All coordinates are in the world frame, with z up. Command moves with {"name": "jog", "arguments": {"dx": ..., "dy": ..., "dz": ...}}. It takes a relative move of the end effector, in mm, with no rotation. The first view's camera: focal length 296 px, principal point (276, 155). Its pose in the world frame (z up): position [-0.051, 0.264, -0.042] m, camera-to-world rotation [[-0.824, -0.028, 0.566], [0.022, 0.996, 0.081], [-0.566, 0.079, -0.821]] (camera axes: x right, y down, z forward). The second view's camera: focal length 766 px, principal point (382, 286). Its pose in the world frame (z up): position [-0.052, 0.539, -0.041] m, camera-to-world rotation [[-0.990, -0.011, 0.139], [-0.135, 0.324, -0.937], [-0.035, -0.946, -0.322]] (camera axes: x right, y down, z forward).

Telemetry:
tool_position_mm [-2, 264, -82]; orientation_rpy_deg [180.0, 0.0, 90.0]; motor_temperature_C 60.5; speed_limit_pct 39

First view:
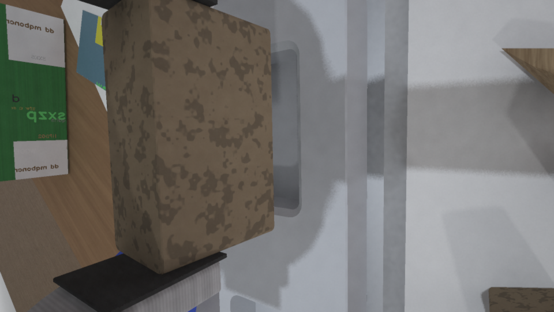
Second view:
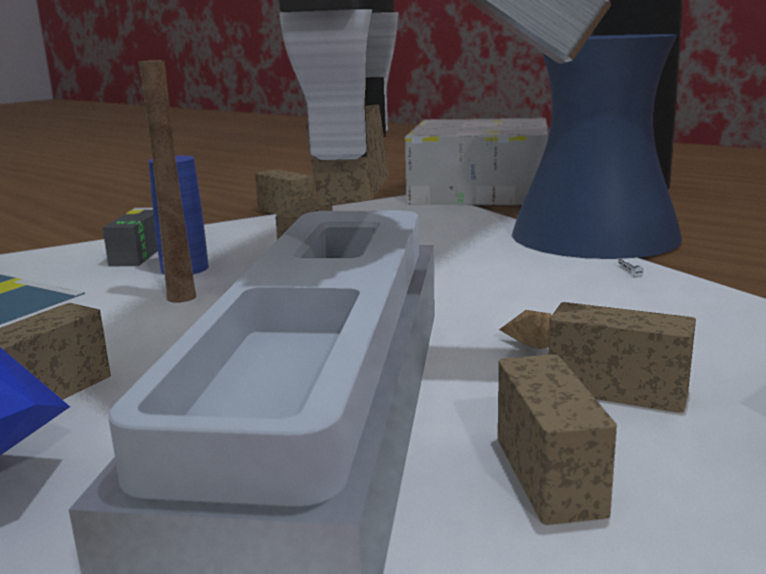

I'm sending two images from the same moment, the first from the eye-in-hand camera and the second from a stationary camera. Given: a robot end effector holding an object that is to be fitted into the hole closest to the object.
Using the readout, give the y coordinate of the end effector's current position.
264 mm
